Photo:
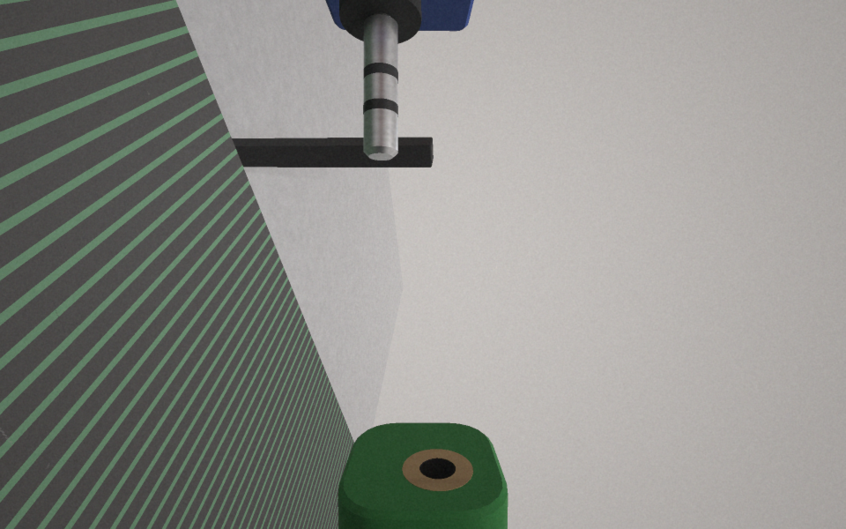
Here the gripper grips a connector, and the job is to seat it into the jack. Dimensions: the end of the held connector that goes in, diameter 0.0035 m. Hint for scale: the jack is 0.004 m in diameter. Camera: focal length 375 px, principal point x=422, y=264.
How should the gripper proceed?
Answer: Swing the connector's tail end 4 degrees to the near side, pivoting on its tip. Move the connector 6 mm right and 1 mm to the far side. Then slide it straight in.
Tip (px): x=380, y=156
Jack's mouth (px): x=437, y=468
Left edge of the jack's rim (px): x=419, y=468
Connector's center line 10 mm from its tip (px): x=380, y=59
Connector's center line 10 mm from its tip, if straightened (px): x=380, y=56
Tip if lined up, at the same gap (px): x=438, y=159
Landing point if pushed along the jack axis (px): x=382, y=475
